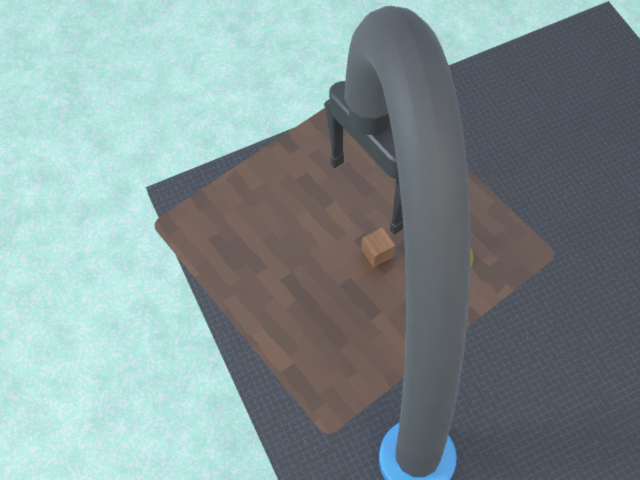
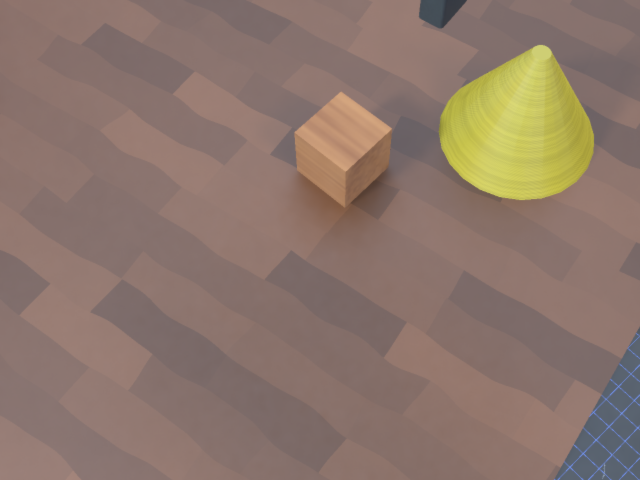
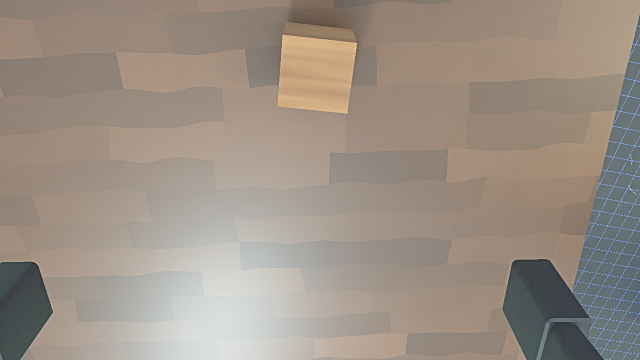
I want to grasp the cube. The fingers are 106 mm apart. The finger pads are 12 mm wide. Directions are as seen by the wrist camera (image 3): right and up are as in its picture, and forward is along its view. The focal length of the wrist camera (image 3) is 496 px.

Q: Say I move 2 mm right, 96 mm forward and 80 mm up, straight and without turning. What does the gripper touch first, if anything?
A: Nothing
